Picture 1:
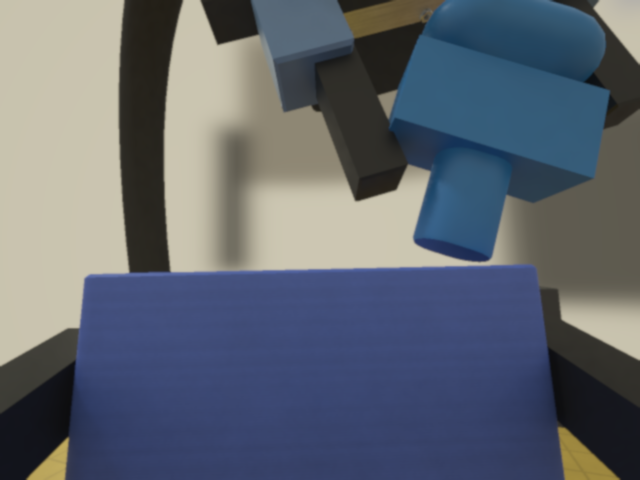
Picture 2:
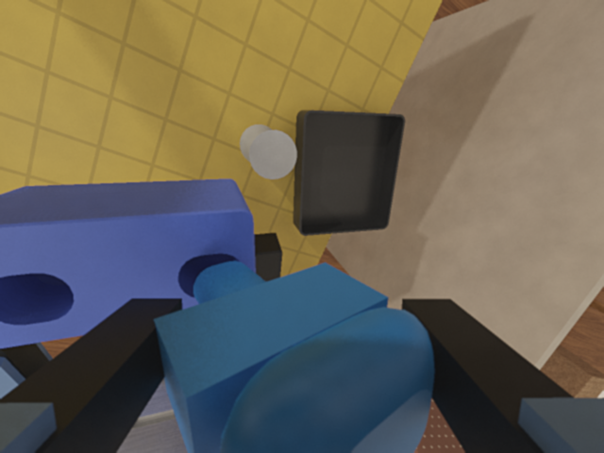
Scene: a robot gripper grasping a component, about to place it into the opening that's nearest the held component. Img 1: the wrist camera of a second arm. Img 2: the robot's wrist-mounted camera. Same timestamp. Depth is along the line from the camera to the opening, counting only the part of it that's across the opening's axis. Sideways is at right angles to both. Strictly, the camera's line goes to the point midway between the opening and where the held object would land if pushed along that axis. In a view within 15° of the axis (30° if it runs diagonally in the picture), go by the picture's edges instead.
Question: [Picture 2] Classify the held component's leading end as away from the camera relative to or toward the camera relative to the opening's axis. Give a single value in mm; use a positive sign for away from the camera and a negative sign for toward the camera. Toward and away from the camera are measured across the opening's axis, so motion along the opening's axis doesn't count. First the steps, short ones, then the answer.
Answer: Picture 2: tip at (222, 282), opening at (212, 276)
Picture 1: tip at (450, 250), opening at (439, 270)
Let g be the gap along the axis, d the offset away from picture 2's camera, and s the offset to the right in picture 2
s ≈ 3.0 mm
In picture 2 it looks 2.1 mm out along the axis: 0.47 g + 0.88 d - 0.03 s = 2.1
In picture 1 it looks 4.8 mm out along the axis: 1.0 g + 0.05 d - 0.02 s = 4.8
Solving: g = 4.9 mm, d = -0.1 mm
Answer: -0.1

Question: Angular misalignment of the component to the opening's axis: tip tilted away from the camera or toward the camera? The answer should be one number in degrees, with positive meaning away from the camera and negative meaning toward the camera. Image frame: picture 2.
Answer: 1

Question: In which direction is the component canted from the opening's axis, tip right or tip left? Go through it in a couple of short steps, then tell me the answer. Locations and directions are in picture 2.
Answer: Tip at (222, 282)
50 mm back along its center line: (318, 384)
If it were straight, that would be at (235, 421)
The difference has a component of 88.4 px right
At about 5.37 px/mm, that's 88.4 / 5.37 = 16.5 mm
Its tail end leans asin(16.5 / 50) = 19° that way, so its tip points left
Answer: Left

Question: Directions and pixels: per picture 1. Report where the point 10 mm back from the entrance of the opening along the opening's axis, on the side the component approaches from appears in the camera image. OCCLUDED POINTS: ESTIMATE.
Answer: (436, 230)

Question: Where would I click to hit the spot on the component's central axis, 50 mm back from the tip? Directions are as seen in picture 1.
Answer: (493, 80)

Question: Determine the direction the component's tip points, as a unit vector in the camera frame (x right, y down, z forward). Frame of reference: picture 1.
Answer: [-0.31, 0.94, -0.17]

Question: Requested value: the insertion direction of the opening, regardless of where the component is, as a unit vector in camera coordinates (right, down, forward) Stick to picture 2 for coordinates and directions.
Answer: [-0.29, -0.32, 0.90]

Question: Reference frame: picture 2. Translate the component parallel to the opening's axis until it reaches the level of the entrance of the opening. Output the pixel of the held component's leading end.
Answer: (221, 275)

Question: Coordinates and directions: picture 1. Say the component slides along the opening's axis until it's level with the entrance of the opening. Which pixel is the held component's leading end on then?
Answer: (451, 270)

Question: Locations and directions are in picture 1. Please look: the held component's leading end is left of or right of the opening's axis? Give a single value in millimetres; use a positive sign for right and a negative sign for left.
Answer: 2.8

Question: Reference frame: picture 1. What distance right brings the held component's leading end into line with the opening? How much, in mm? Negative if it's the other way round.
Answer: -2.8
